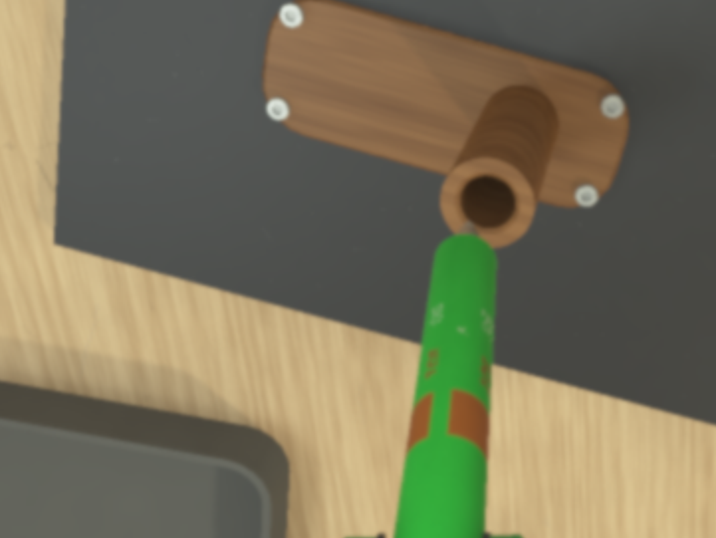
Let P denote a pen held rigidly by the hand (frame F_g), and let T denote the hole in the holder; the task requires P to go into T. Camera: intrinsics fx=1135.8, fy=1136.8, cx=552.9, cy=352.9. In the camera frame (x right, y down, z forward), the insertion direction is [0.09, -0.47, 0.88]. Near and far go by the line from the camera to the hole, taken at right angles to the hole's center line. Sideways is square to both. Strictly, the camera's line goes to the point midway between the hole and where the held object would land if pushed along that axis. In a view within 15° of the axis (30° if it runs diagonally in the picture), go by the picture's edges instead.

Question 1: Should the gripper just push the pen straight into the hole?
Not yet. Tilt the pen's rear end 7° to the left, pivoting on its leading end. Shift the pen 2 mm to the right and 3 mm away from the viewer. Then slide it straight in.
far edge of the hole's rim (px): (477, 227)
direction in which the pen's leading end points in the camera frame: [-0.02, -0.51, 0.86]
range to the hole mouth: 22.6 cm
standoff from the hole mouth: 19 mm
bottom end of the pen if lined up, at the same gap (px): (472, 240)
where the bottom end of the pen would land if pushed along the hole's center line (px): (484, 188)
